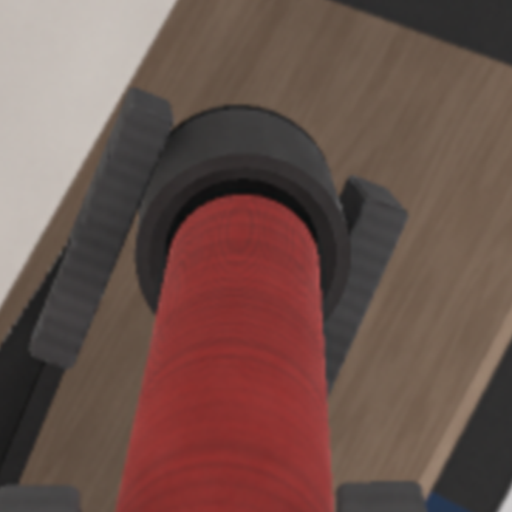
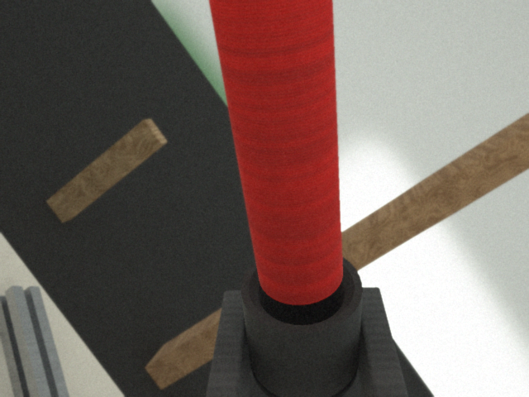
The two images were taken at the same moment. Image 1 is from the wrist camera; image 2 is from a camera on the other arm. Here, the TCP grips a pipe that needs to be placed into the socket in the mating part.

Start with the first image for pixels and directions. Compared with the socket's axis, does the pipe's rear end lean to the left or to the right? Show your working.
Tip at (243, 266)
50 mm back along its center line: (229, 456)
If it were straight, that would be at (261, 457)
The difference has a component of 31.6 px to the left
At about 11.79 px/mm, that's 31.6 / 11.79 = 2.7 mm
Its rear end leans asin(2.7 / 50) = 3° that way, so its tip points to the right
Final answer: left
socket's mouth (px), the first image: (242, 257)
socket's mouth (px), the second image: (301, 284)
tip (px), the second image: (300, 272)
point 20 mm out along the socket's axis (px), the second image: (298, 206)
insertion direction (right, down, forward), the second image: [0.07, 0.82, 0.57]
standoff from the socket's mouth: 3.4 mm
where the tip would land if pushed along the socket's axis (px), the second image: (301, 284)
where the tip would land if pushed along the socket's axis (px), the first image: (242, 257)
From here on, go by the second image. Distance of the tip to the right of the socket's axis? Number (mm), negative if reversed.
0.0
